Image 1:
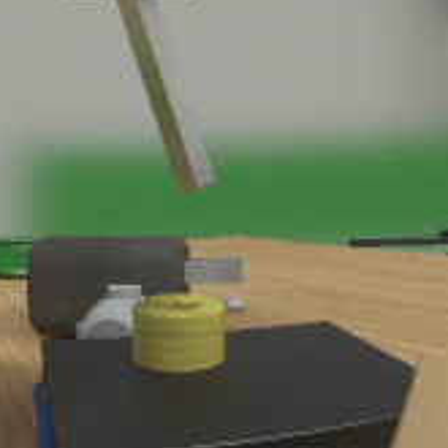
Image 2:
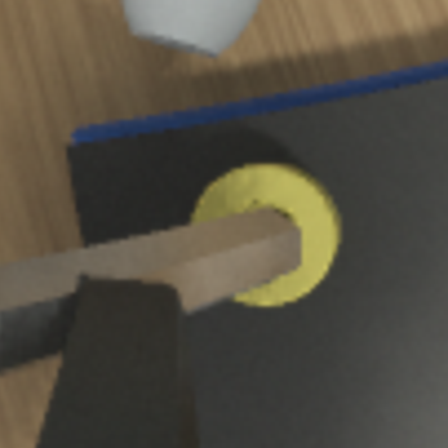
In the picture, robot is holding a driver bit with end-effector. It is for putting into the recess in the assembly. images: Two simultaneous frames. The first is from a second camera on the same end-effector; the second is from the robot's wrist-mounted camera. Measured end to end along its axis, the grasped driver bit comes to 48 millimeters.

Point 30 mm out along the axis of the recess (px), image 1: (178,143)
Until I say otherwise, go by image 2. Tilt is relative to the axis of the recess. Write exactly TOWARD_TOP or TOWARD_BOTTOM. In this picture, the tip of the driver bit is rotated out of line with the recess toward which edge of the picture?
TOWARD_TOP
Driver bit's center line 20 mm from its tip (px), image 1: (163,83)
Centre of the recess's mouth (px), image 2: (262,236)
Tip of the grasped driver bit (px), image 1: (197,186)
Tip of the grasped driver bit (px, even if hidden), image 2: (270,244)
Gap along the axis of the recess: 21.9 mm
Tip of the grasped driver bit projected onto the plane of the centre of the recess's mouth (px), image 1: (197,302)
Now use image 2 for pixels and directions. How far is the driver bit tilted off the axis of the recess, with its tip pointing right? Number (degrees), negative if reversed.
18.3
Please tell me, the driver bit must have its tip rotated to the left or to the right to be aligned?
To the left.
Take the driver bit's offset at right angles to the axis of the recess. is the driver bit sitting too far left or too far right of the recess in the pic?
too far right
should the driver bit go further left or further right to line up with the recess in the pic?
further left
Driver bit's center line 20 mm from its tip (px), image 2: (168,275)
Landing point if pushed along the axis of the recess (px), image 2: (292,227)
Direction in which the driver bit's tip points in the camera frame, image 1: [0.31, 0.95, -0.04]
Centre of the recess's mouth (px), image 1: (178,303)
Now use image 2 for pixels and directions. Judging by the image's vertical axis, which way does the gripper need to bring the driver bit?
Down
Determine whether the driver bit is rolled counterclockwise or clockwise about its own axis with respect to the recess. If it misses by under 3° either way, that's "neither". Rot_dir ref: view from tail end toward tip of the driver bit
Clockwise
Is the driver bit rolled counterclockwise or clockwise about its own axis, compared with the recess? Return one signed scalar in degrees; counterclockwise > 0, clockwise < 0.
-12.0
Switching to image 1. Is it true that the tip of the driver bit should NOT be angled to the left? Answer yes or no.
no
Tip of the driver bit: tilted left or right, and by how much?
Right by 18.2°
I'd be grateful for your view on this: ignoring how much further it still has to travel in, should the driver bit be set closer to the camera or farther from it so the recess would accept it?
closer
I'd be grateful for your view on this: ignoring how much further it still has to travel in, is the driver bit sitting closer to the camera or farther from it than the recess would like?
farther
